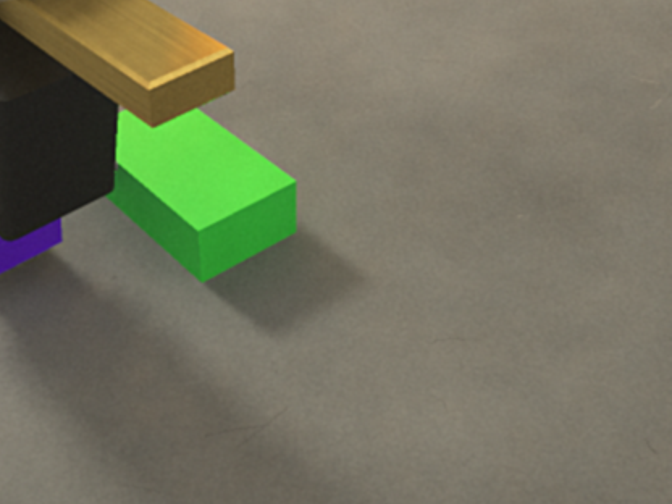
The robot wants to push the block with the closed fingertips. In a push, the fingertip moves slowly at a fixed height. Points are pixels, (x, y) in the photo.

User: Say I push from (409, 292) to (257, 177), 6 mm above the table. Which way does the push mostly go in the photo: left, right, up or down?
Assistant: left

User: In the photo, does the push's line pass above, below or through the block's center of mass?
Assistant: Above it

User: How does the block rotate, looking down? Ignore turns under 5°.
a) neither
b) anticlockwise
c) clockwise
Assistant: b
